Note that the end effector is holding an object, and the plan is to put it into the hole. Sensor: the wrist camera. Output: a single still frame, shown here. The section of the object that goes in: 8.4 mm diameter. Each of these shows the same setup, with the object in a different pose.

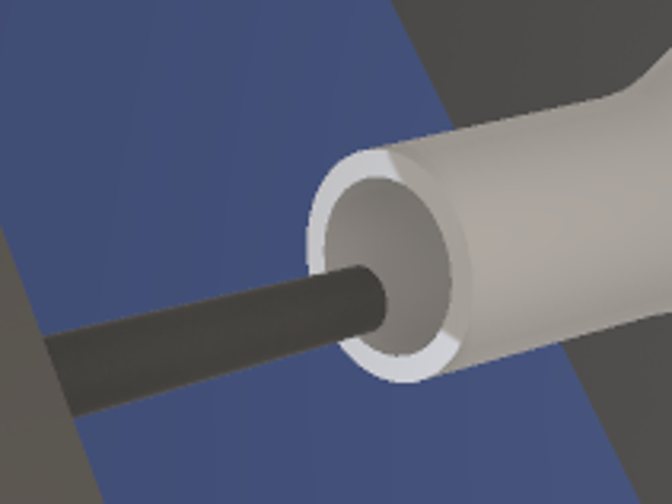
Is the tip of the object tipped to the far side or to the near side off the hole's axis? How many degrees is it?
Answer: 0°
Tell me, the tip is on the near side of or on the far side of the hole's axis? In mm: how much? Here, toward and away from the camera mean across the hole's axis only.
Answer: 2.2 mm to the near side
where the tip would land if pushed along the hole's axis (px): [405, 288]

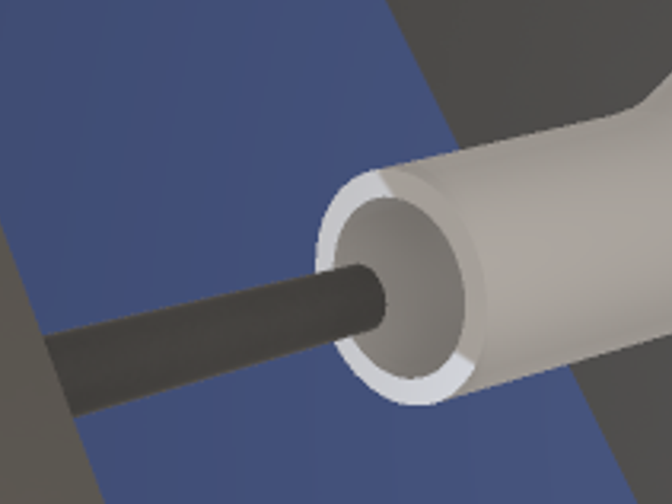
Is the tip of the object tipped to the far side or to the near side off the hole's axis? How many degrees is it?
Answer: 0°
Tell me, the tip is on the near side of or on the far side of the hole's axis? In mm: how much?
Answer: 0.0 mm
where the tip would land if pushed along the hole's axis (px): [395, 288]

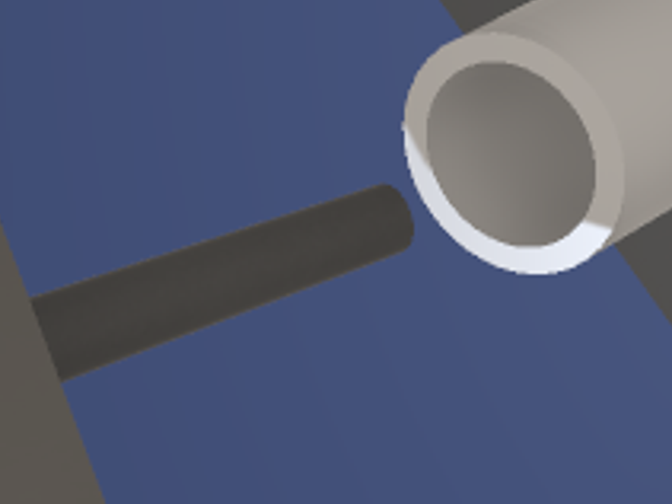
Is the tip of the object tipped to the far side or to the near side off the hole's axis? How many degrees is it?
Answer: 7° to the near side
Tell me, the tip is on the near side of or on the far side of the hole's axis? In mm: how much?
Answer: 4.5 mm to the far side
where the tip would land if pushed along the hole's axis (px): [472, 172]

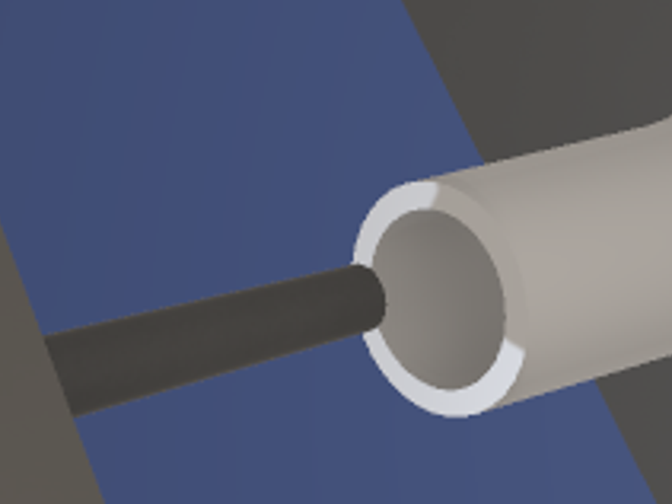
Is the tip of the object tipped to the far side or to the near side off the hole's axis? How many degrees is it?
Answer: 0°
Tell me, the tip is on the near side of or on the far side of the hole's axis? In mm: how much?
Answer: 0.7 mm to the far side
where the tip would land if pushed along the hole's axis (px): [423, 281]

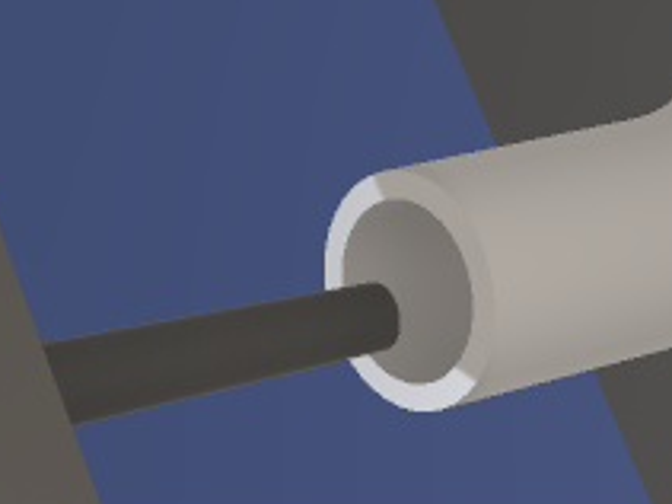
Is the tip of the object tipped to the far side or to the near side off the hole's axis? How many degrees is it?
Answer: 1° to the near side
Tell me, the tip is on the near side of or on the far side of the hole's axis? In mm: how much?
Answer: 0.2 mm to the far side
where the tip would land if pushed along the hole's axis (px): [406, 309]

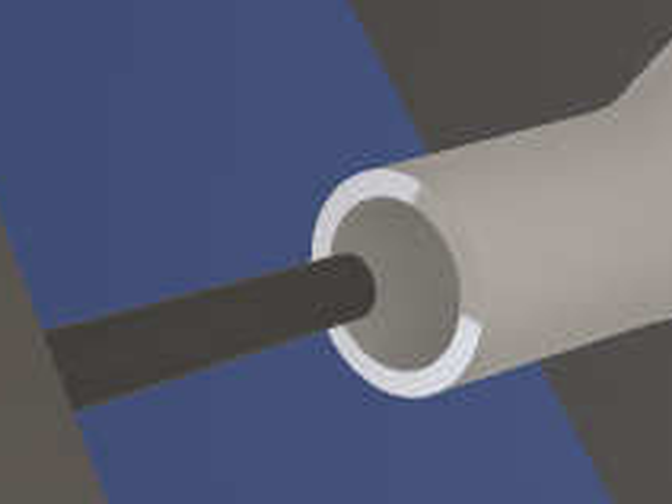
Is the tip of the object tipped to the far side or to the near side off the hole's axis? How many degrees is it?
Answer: 0°
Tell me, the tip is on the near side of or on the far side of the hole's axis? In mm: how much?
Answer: 2.8 mm to the near side
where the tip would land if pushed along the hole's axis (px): [407, 269]

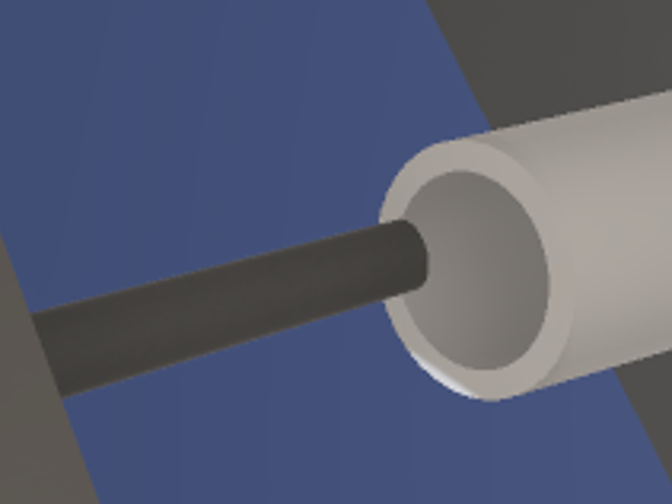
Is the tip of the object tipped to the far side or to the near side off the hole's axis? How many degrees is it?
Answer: 9° to the near side
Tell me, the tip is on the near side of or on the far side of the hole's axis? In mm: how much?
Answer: 4.0 mm to the far side
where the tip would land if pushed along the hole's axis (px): [429, 249]

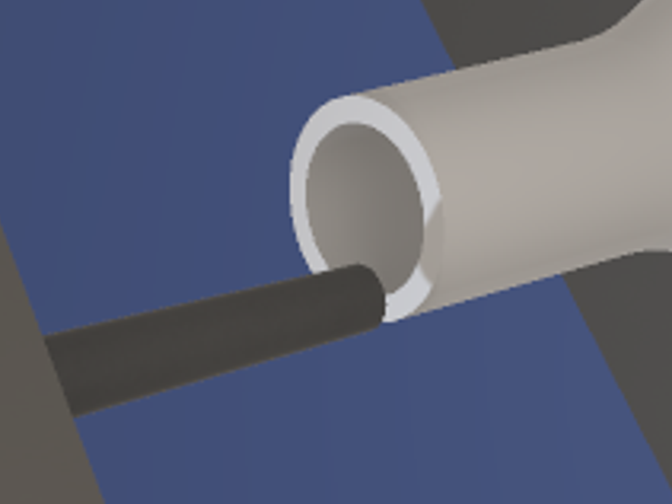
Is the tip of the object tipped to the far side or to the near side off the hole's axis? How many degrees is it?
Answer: 2° to the far side
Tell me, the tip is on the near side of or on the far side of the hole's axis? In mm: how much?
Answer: 6.9 mm to the near side
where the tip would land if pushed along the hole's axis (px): [426, 279]
